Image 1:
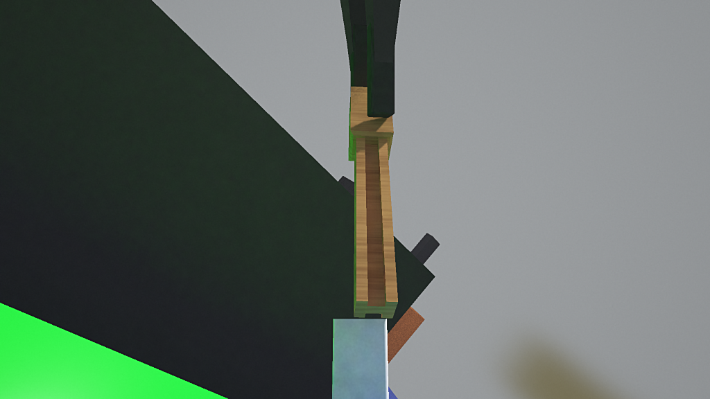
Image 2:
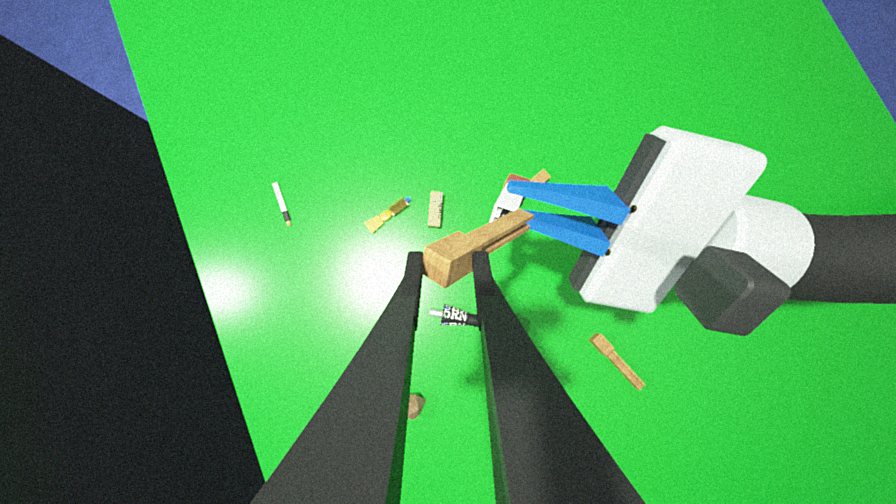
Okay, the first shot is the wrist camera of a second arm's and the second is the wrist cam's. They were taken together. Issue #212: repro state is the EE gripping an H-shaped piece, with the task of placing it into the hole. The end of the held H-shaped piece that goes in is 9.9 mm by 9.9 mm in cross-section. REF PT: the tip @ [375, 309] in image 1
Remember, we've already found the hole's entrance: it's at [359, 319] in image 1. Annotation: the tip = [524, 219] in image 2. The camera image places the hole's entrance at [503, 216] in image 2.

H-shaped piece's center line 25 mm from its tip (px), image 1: [372, 225]
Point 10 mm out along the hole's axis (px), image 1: [359, 282]
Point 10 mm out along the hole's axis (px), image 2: [500, 223]
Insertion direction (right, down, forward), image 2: [0.32, -0.48, 0.82]
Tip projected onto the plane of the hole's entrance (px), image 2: [524, 217]
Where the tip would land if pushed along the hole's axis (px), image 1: [375, 318]
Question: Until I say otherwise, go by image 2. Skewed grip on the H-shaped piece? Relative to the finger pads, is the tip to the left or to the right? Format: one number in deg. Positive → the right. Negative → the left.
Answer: 39
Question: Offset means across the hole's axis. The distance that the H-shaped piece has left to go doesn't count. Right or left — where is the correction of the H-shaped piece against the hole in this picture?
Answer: Left
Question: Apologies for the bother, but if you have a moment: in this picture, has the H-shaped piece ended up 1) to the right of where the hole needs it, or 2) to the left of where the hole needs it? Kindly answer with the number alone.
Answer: 1
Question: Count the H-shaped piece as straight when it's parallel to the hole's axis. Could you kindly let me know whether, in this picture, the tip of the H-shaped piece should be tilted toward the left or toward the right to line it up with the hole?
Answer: The tip should be tilted toward the left.
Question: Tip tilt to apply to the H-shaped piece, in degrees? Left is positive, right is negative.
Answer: +21°
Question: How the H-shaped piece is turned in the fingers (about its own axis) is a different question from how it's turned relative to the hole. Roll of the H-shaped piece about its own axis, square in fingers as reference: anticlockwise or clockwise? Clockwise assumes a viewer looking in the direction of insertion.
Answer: Clockwise
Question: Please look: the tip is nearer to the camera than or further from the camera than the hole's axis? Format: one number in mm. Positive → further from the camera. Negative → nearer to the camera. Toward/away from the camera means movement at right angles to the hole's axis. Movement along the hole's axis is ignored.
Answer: -3.8
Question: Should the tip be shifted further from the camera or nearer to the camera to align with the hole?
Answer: Further
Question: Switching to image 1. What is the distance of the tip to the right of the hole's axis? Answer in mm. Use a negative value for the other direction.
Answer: 4.0
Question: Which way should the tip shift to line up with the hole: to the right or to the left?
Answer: Left
